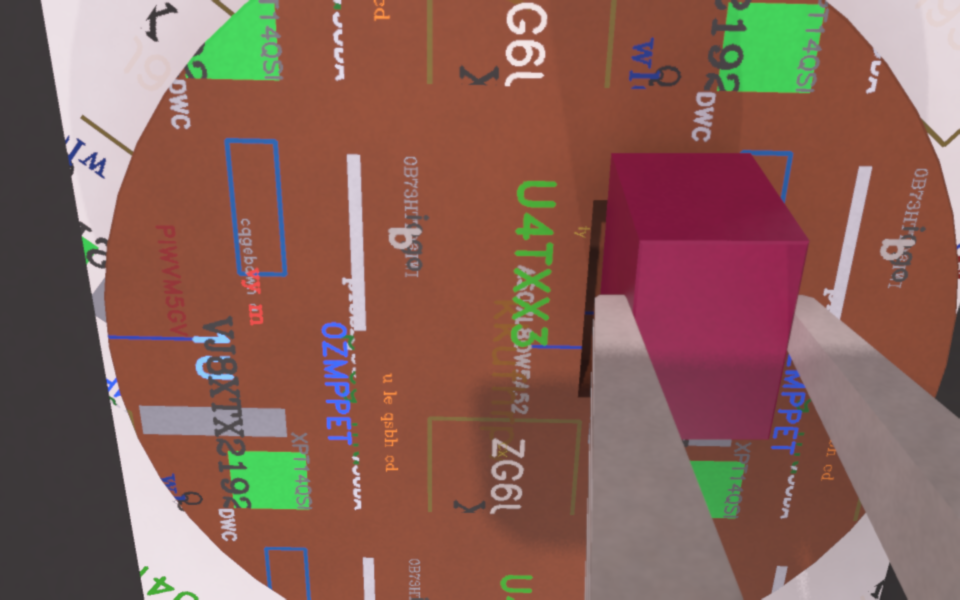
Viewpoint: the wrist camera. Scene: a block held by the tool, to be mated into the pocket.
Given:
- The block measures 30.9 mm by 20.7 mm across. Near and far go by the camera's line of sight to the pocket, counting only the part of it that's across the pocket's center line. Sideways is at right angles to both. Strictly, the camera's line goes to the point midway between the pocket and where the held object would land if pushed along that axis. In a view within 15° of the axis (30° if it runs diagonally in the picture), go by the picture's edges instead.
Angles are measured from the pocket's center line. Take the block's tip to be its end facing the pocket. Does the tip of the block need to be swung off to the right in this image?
No.

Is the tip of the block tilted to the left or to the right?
The tip is tilted to the right.

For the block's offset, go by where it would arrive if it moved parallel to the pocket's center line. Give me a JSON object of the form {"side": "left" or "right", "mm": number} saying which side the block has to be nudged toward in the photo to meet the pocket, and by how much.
{"side": "left", "mm": 4.8}

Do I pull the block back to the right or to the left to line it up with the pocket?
left

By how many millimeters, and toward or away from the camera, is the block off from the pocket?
10.3 mm toward the camera.

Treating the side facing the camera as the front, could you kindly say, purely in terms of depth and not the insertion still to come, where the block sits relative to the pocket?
In front of it

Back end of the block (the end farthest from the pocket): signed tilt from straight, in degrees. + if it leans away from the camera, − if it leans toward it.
5°
